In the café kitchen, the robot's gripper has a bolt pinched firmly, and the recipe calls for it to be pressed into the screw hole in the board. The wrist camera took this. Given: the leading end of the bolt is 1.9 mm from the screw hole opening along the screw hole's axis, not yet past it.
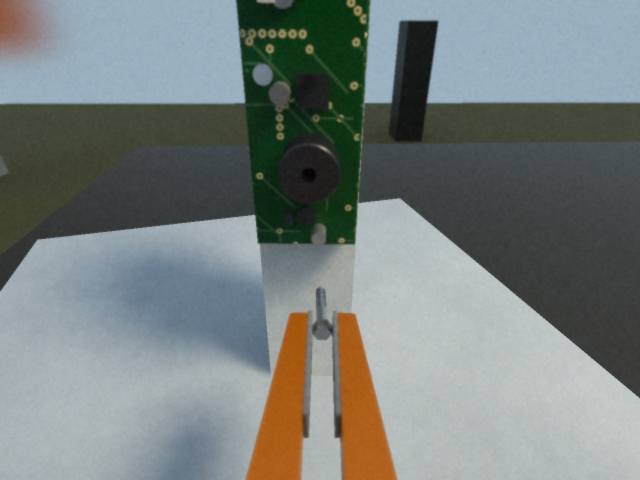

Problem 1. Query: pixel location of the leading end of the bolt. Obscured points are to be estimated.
(320, 290)

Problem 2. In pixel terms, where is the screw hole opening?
(308, 175)

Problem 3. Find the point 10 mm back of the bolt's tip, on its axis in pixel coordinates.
(321, 312)

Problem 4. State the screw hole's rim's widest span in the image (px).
15

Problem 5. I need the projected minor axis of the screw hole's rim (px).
15

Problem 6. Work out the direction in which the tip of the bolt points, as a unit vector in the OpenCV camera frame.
[-0.03, -0.51, 0.86]

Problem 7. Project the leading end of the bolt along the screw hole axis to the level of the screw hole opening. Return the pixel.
(320, 286)

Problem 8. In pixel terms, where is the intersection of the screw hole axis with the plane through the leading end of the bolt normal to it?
(308, 177)

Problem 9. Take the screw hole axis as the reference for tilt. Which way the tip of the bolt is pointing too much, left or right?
It points too much to the left.

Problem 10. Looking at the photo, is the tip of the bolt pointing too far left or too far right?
It's pointing too far left.

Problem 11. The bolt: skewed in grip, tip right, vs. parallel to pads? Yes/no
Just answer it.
No

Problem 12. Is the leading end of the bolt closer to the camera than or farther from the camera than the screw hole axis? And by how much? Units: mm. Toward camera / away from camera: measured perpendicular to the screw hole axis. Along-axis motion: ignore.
35.0 mm farther

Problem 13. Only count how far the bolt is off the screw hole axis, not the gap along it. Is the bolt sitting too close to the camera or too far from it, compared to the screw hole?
Too far
